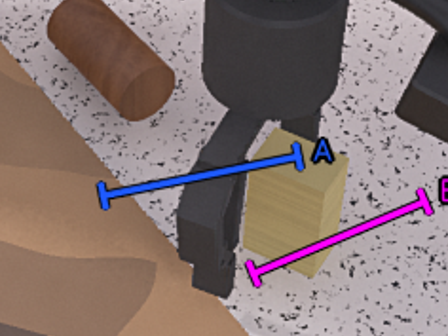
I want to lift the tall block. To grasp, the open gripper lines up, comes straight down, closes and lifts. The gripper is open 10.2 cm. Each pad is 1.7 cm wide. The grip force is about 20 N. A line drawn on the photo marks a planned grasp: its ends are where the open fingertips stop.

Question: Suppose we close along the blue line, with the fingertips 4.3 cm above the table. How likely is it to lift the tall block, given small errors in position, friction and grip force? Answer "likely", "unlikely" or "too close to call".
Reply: unlikely
